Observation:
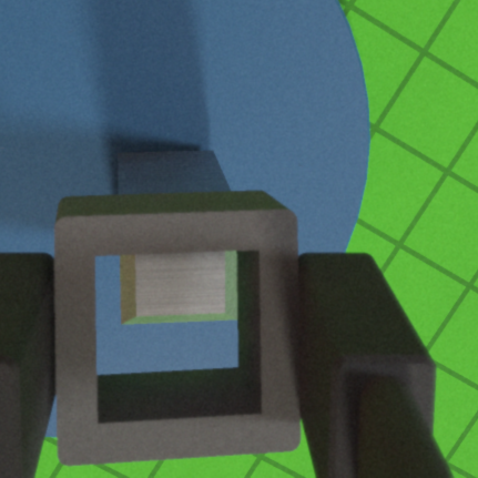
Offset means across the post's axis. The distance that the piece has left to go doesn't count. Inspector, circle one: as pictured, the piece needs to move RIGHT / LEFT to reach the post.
Right

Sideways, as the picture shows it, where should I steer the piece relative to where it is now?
Further right

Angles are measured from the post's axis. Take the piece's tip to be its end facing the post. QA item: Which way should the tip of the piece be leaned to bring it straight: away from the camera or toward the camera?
The tip should be leaned 8° toward the camera.

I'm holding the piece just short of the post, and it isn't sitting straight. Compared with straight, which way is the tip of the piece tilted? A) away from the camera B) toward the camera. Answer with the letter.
A

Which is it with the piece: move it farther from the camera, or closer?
Move it farther from the camera, 1 mm.

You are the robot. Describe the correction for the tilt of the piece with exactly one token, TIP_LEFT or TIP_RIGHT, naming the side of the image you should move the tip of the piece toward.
TIP_RIGHT

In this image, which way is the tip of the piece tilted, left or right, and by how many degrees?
Left, 4 degrees

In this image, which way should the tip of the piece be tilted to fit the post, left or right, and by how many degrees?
Right, 4 degrees
